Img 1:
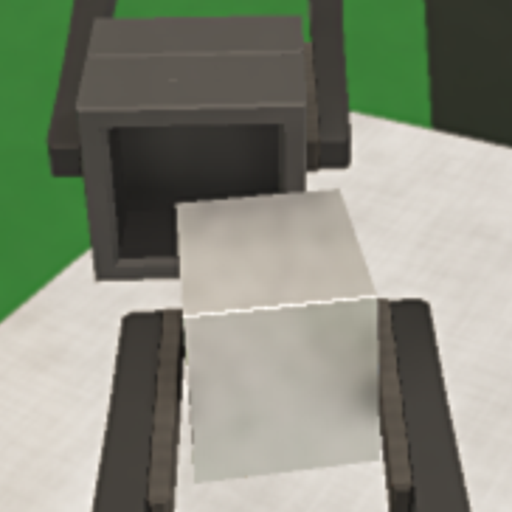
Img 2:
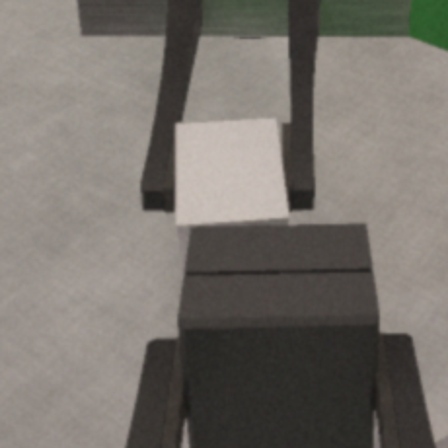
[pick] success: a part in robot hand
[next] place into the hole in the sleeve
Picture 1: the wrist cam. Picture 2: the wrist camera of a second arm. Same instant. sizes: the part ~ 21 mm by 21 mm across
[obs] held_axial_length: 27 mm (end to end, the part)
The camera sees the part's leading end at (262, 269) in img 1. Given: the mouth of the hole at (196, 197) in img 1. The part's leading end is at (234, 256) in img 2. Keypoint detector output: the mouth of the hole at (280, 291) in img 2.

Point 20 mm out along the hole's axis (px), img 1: (190, 300)
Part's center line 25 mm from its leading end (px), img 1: (282, 378)
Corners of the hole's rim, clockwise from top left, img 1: (106, 132), (278, 128), (280, 257), (119, 262)
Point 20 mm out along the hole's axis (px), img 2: (280, 224)
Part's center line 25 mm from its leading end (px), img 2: (228, 163)
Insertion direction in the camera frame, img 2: [0.03, 0.46, -0.89]
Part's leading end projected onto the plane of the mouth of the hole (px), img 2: (231, 300)
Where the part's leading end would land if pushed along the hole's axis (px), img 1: (262, 206)

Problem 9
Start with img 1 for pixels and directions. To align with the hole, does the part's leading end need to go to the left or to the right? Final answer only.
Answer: Left

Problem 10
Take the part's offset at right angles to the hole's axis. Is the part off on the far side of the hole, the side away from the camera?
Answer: Yes

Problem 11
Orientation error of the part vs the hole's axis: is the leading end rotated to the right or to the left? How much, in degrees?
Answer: Left, 4°

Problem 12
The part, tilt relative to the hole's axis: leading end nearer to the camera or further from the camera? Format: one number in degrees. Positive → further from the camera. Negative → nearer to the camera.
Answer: +14

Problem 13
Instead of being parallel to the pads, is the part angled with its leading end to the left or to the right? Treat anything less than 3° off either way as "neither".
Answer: Left

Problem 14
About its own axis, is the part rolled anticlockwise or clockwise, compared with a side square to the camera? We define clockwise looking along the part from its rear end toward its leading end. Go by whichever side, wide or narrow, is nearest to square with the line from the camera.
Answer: Clockwise

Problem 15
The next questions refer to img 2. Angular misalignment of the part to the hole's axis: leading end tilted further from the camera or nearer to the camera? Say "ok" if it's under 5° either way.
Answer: Further

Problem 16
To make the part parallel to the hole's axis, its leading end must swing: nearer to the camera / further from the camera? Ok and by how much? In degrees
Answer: Nearer, 13°
